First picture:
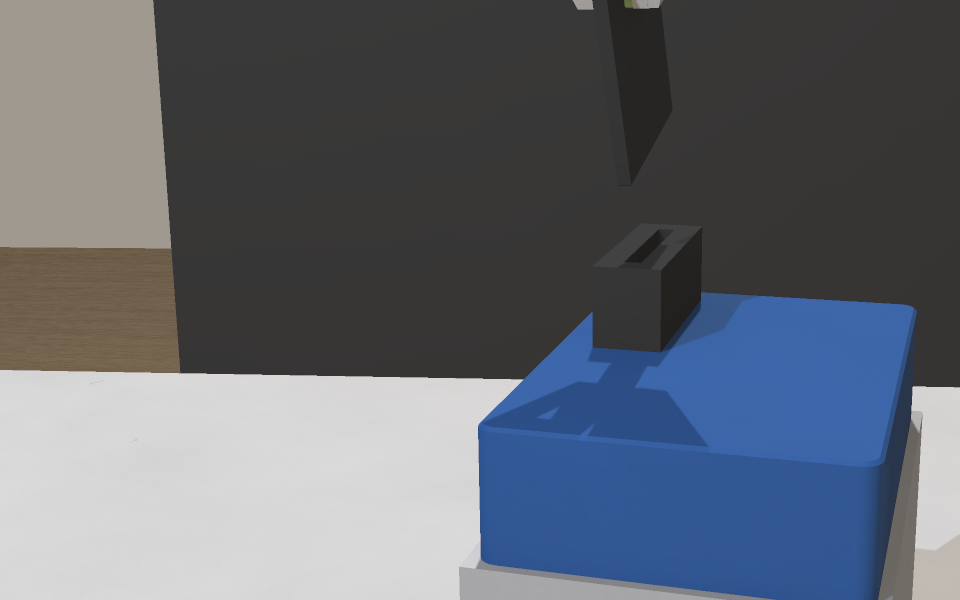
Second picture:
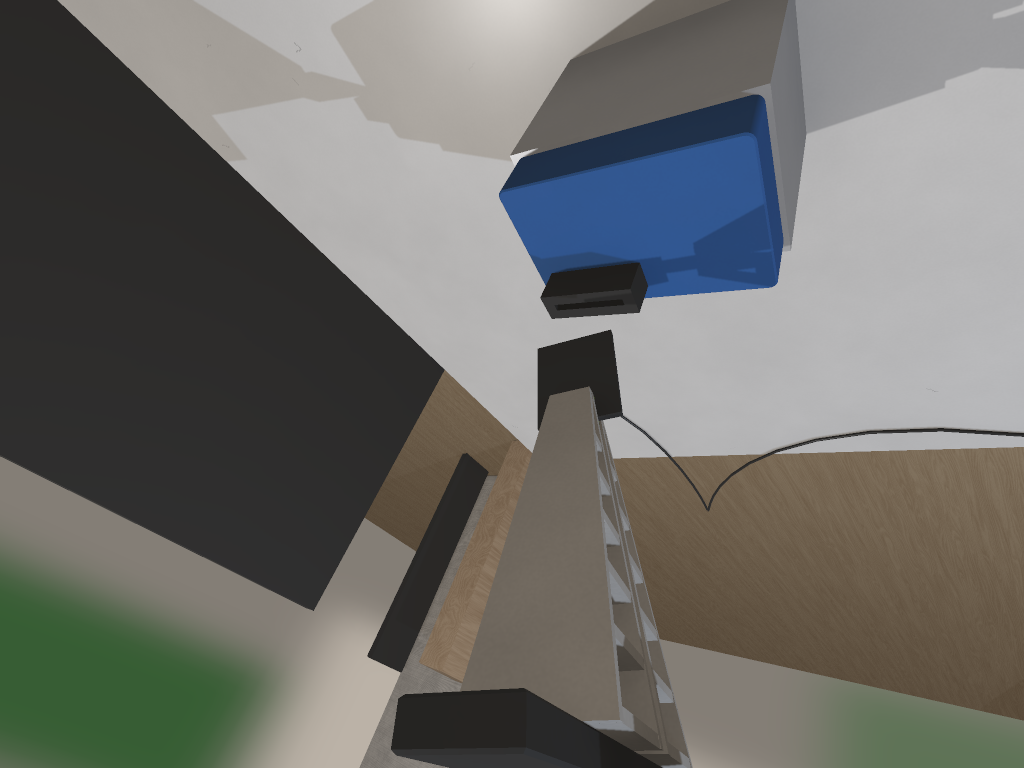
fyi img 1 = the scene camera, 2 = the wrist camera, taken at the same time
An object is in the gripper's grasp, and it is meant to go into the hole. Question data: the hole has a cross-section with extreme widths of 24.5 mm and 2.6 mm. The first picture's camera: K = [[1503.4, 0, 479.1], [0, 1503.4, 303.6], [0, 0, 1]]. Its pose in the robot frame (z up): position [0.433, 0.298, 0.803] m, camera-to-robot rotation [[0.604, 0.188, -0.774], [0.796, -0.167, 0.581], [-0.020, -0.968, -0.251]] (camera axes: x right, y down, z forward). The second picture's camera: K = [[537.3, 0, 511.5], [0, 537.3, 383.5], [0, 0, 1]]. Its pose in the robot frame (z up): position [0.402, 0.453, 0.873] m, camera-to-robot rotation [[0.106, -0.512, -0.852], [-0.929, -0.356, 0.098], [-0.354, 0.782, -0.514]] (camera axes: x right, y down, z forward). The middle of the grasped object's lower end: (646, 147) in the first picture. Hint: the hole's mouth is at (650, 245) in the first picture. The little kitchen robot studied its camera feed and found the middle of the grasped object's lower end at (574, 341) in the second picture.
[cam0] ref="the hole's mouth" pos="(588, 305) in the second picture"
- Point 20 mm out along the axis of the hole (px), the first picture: (651, 115)
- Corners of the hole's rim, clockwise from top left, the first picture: (623, 261), (658, 229), (674, 229), (641, 262)
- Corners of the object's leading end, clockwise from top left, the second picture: (537, 348), (610, 329), (612, 333), (539, 352)
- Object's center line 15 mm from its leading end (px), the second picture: (576, 376)
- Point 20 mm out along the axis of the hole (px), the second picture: (570, 350)
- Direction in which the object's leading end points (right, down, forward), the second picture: [0.03, -0.76, 0.65]
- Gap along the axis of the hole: 15.1 mm
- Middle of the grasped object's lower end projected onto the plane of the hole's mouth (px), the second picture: (587, 307)
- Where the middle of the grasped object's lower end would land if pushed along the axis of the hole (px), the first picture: (645, 244)
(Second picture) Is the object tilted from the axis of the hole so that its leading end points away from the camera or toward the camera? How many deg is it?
Away, 10°
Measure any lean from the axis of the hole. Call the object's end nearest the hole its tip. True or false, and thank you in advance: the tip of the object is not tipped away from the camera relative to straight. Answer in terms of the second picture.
False
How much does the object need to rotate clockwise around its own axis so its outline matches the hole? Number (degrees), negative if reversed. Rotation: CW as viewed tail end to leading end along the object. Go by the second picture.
-4
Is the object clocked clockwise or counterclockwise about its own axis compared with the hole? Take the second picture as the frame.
Clockwise
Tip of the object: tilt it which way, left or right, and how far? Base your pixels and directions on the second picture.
18° to the right
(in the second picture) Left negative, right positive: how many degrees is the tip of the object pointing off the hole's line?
-18°
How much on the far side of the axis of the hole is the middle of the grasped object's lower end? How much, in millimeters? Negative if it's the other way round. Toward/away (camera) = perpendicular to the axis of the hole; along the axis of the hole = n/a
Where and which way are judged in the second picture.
+1.0
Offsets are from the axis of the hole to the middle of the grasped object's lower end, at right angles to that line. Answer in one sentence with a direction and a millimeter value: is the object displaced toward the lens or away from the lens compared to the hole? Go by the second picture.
It is displaced 1.0 mm away from the lens.
